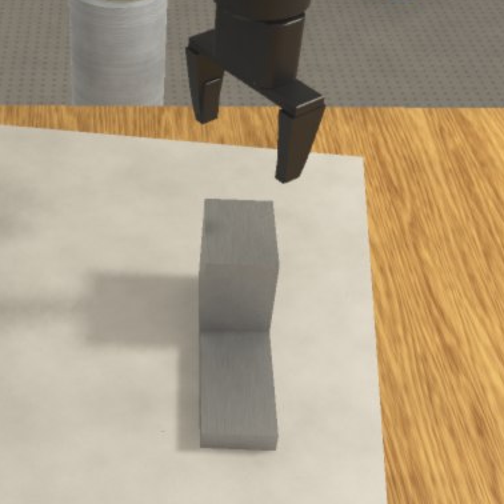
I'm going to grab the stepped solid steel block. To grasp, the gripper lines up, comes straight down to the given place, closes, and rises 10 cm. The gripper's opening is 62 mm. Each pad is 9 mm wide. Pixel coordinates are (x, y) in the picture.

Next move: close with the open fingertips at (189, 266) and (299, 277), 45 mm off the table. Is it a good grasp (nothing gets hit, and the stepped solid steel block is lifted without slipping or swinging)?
Yes
